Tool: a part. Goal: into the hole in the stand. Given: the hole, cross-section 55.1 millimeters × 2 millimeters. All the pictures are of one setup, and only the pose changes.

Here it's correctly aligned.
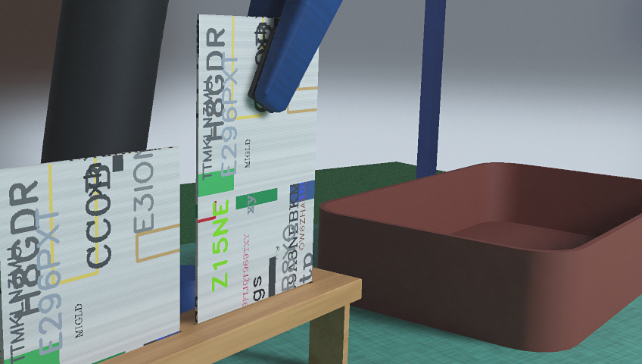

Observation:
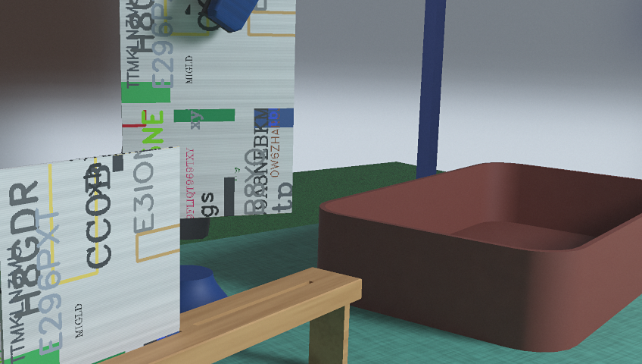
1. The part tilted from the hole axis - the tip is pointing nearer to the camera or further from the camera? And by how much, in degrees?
0.8 degrees further

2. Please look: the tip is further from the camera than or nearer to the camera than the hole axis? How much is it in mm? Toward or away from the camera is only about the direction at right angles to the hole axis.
14.8 mm further

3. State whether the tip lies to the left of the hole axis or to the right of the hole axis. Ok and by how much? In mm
15.3 mm left

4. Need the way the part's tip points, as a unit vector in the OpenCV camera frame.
[-0.03, 0.98, 0.19]

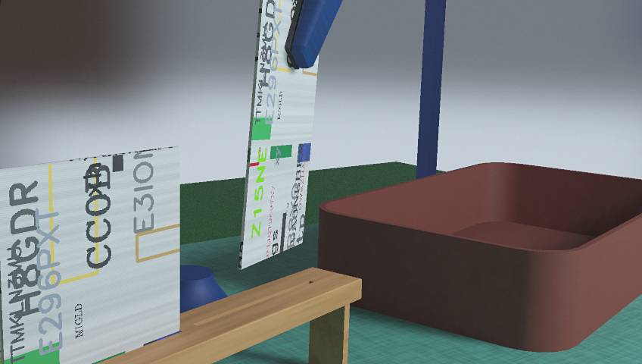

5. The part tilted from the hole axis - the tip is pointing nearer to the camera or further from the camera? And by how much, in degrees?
4.4 degrees nearer

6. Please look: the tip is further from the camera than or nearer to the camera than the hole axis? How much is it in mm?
5.6 mm further

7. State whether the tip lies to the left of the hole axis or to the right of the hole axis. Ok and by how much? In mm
4.5 mm right

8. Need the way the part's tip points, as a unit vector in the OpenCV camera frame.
[-0.09, 0.99, 0.10]

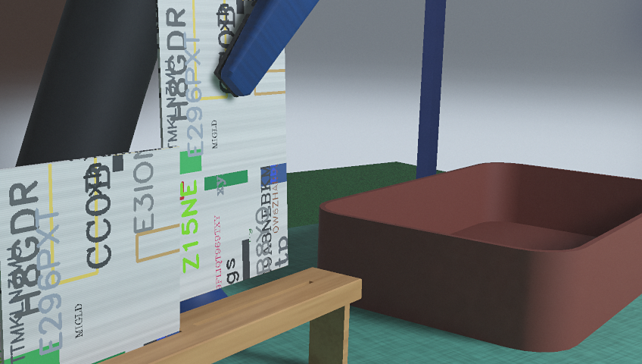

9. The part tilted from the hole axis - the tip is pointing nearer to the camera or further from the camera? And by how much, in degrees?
1.8 degrees nearer

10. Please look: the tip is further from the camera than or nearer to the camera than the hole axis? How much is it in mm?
1.2 mm further

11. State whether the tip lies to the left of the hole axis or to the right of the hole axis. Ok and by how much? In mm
8.0 mm left

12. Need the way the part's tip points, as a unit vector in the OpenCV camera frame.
[0.01, 0.99, 0.15]

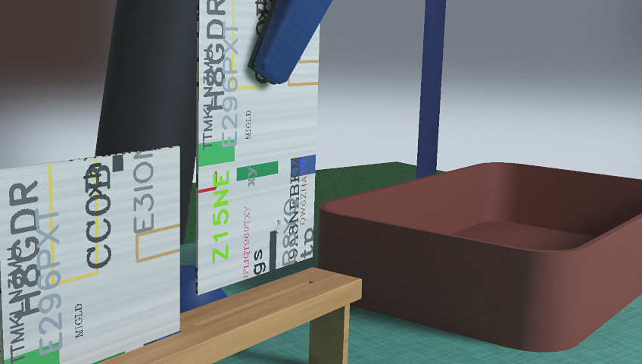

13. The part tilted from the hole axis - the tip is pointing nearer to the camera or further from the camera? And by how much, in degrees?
0.0 degrees

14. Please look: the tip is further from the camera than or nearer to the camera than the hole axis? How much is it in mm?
0.1 mm nearer

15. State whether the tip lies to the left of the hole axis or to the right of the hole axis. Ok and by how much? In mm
0.1 mm right

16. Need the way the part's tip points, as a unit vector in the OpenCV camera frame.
[-0.03, 0.98, 0.18]

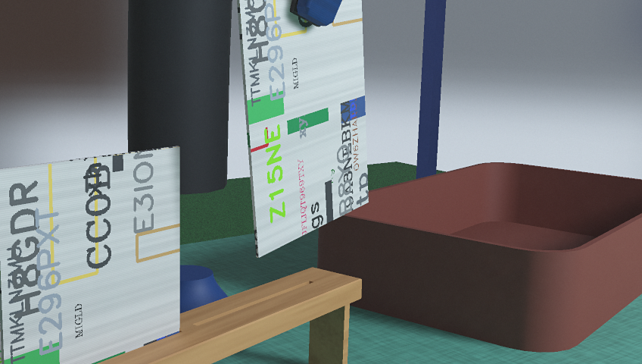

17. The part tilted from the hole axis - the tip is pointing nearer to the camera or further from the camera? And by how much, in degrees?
6.0 degrees further

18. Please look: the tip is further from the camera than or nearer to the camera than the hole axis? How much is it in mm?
8.8 mm nearer

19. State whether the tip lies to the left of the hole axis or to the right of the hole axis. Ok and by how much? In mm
17.2 mm right

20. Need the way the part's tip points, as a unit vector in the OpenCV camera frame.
[0.05, 0.96, 0.28]

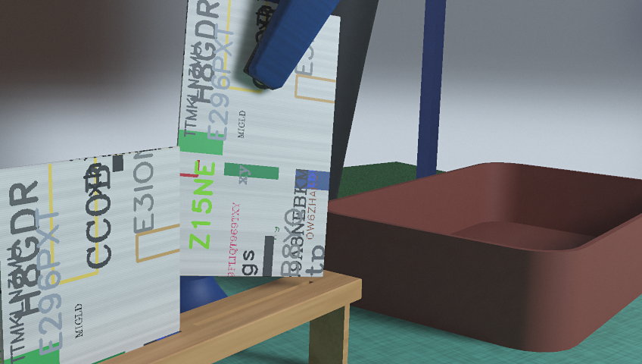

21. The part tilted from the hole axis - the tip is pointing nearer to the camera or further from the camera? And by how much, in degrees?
11.5 degrees nearer

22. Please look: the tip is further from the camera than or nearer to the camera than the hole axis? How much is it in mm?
3.2 mm further

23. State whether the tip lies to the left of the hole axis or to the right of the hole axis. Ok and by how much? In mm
2.9 mm left

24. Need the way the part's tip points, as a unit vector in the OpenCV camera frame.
[-0.07, 1.00, -0.02]

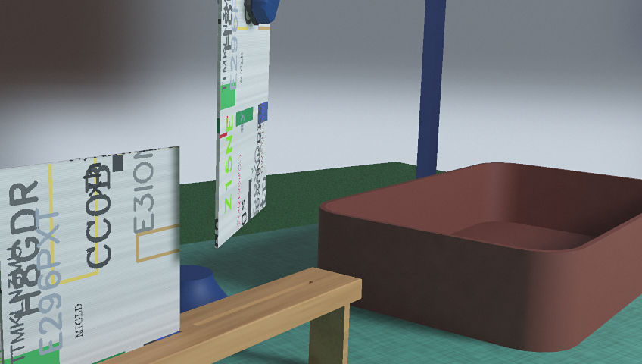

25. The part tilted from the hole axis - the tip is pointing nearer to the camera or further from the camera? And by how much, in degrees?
0.3 degrees further

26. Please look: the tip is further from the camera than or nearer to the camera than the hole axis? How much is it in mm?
5.6 mm nearer

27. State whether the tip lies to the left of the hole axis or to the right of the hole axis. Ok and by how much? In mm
5.1 mm left

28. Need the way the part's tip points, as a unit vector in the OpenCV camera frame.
[-0.04, 0.98, 0.18]
